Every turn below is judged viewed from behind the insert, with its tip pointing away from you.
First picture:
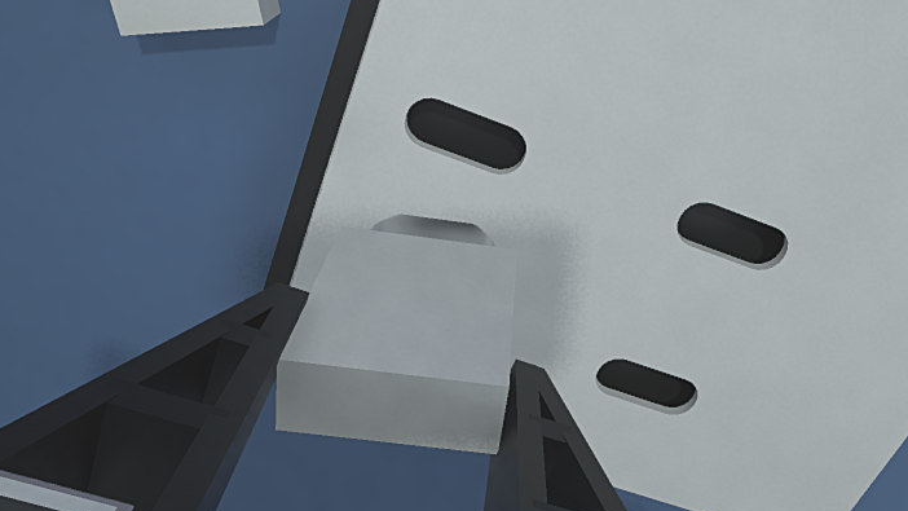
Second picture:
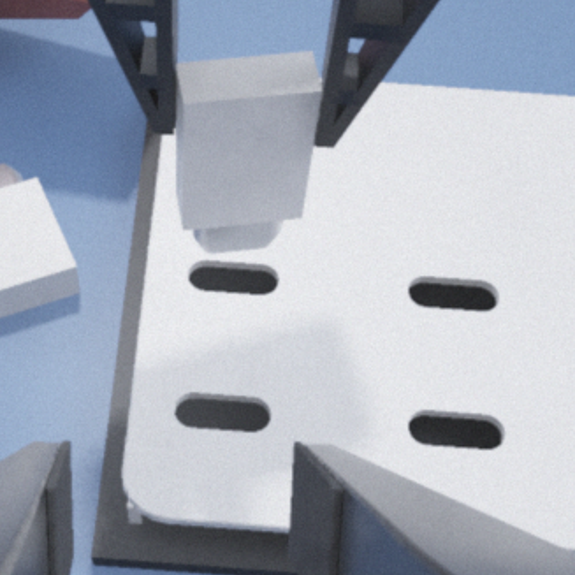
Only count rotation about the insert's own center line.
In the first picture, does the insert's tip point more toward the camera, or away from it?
away

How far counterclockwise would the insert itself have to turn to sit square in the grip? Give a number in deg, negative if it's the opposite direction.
-13.2
